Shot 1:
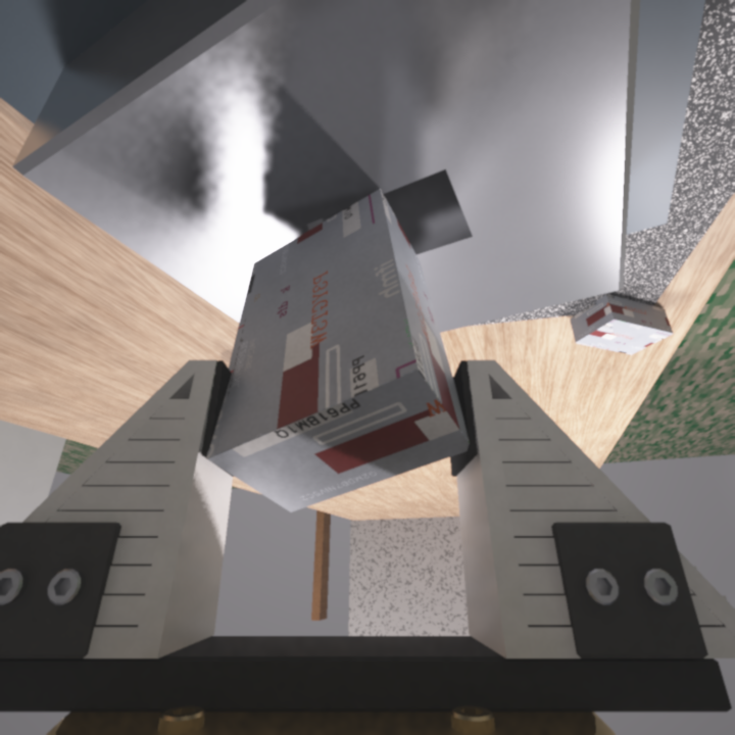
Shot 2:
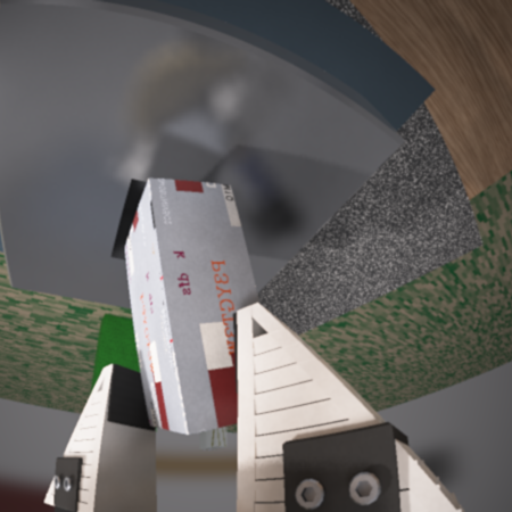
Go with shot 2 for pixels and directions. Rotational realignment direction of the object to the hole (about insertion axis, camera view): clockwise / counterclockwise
clockwise
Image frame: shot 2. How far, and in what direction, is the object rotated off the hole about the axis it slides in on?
2 degrees counterclockwise
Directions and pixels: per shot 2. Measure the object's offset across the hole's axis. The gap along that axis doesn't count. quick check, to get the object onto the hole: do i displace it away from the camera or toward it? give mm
away from the camera, 13.0 mm
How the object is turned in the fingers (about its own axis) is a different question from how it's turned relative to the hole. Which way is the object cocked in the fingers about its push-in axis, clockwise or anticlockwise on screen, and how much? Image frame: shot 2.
anticlockwise, 29°
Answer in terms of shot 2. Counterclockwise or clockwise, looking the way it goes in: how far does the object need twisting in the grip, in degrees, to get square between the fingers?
clockwise, 29 degrees
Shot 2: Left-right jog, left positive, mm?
5.6 mm
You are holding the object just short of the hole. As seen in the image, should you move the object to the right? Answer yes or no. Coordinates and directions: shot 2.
No
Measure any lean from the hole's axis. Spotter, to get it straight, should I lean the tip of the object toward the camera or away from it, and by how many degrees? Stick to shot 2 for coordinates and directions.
Away from the camera, 15°
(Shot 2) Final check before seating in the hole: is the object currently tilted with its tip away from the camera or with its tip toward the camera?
It is tilted with its tip 15° toward the camera.
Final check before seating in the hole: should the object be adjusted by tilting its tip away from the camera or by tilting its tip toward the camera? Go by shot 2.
It should be adjusted by tilting its tip 15° away from the camera.
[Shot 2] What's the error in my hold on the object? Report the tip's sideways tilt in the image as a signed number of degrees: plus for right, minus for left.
-13°
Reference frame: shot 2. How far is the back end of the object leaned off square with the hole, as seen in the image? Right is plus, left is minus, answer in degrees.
13°
